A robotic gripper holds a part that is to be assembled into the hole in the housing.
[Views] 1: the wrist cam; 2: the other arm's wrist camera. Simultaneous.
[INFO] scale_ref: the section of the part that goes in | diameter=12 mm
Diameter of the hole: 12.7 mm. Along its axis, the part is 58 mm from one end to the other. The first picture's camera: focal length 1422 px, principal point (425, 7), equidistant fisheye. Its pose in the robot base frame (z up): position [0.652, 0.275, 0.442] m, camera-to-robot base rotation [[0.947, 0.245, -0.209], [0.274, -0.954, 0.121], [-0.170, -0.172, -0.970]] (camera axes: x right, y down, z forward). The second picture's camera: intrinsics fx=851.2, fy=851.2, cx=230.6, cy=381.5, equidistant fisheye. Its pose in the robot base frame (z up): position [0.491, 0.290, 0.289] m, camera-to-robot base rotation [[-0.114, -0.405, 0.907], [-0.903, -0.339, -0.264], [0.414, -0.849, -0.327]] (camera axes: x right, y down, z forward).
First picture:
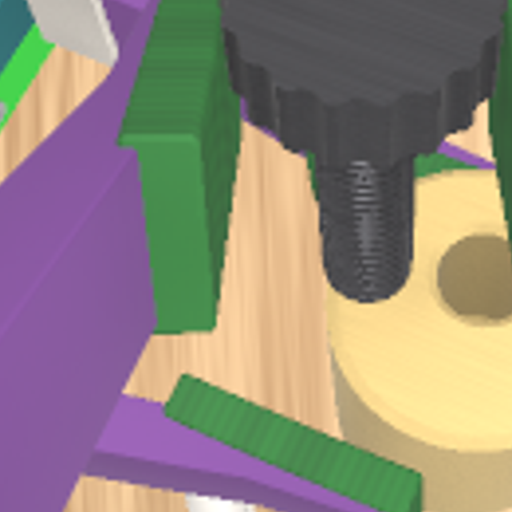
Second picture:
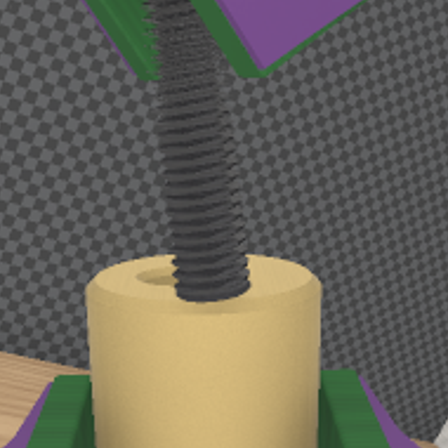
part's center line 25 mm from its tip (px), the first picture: (365, 164)
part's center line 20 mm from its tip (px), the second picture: (198, 162)
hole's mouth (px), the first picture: (485, 273)
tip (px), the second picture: (213, 291)
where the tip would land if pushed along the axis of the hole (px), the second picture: (213, 295)
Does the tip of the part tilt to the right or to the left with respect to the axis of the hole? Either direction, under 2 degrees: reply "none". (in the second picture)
right
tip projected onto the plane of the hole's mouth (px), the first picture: (367, 267)
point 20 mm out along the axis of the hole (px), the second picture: (178, 157)
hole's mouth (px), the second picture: (180, 275)
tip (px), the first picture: (367, 265)
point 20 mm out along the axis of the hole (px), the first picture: (495, 212)
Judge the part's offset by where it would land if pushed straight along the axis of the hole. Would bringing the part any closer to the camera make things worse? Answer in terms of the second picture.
Yes
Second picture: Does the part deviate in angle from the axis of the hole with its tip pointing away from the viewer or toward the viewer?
away
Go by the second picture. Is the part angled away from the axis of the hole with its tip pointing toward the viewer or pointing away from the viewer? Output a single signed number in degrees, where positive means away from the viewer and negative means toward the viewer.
2.4
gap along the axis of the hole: 0.7 mm
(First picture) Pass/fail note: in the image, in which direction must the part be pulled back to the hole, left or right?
Right
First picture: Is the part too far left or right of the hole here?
left
